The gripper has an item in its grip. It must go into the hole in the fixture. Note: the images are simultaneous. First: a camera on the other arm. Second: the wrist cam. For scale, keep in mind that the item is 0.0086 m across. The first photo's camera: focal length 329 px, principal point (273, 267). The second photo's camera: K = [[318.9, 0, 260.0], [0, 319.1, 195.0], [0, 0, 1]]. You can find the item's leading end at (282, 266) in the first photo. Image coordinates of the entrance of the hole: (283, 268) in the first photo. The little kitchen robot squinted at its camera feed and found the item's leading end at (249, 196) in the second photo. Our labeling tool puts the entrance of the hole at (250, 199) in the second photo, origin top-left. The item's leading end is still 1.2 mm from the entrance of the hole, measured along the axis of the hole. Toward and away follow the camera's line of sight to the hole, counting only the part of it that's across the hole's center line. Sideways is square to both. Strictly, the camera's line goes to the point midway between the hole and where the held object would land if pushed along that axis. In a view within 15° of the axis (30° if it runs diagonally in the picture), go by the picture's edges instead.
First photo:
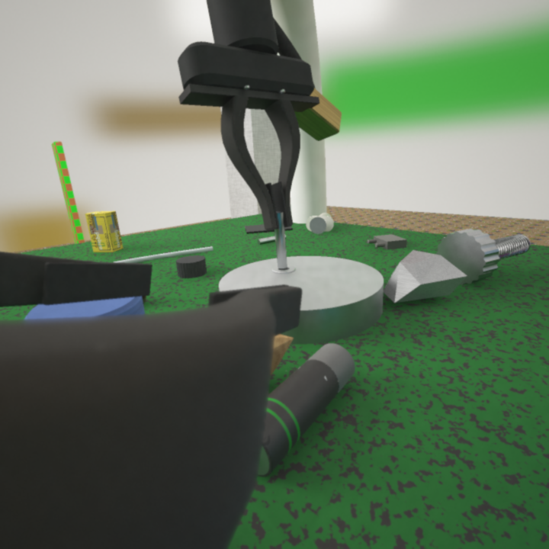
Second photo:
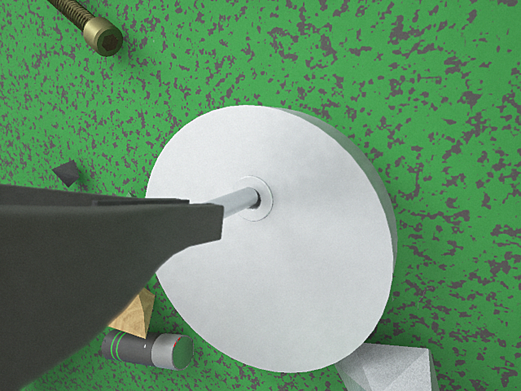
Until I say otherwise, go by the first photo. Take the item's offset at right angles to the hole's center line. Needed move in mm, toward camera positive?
1 mm
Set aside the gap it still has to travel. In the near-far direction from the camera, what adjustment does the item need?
Move it nearer the camera.
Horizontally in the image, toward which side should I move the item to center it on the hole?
The right.
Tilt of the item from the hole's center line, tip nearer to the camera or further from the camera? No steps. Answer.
Further
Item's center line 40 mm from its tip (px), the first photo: (278, 222)
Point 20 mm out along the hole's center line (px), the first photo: (282, 246)
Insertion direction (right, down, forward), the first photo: [0.06, 0.96, 0.29]
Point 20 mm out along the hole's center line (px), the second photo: (226, 209)
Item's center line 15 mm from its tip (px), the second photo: (230, 204)
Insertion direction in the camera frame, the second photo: [0.45, -0.20, 0.87]
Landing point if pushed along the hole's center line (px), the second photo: (250, 195)
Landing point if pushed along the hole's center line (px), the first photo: (282, 268)
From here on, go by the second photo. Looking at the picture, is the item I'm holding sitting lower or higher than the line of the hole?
higher
